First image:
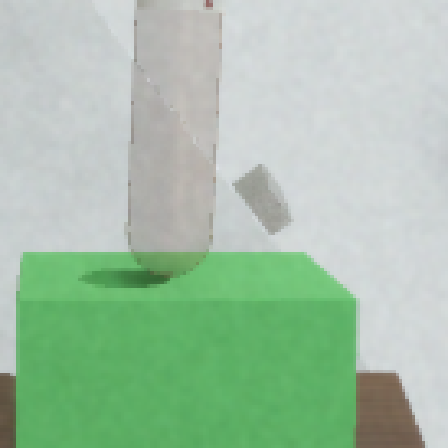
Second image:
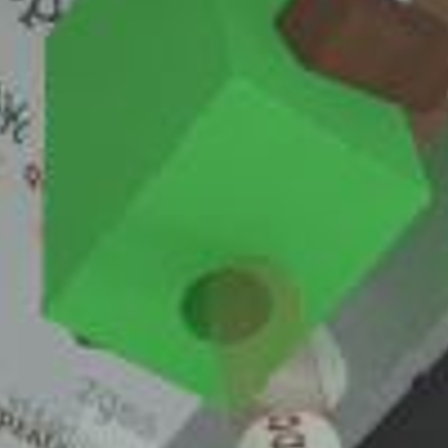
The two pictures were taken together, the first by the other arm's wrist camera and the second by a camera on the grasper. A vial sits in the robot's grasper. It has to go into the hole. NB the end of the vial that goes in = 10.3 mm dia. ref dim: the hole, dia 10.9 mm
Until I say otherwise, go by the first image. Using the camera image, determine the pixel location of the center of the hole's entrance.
(124, 278)

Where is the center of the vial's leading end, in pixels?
(167, 275)

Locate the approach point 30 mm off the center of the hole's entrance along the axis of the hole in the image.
(125, 26)

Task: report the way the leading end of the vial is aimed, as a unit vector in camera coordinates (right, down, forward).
[-0.04, 0.99, 0.12]

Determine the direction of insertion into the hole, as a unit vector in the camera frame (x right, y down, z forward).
[0.00, 0.99, 0.10]

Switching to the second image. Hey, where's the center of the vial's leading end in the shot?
(246, 275)

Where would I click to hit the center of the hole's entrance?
(226, 307)

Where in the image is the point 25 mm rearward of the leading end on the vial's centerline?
(277, 409)

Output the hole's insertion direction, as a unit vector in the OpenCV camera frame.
[-0.11, -0.53, 0.84]

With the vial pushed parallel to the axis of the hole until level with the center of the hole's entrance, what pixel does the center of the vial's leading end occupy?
(246, 274)

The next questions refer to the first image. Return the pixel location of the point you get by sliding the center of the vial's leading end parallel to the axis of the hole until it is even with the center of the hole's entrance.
(167, 276)

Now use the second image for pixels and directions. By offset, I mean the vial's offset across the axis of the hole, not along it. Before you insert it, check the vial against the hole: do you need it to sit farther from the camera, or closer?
Farther

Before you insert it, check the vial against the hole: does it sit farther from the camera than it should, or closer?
Closer

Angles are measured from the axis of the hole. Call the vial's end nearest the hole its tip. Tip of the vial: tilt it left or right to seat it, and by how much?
Right by 2°

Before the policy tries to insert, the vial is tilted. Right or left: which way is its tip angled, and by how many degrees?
Left, 2 degrees

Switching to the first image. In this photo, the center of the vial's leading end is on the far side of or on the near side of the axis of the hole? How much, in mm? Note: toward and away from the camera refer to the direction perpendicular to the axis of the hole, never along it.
Far side, 1.2 mm

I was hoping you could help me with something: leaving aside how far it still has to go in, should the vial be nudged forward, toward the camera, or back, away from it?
forward
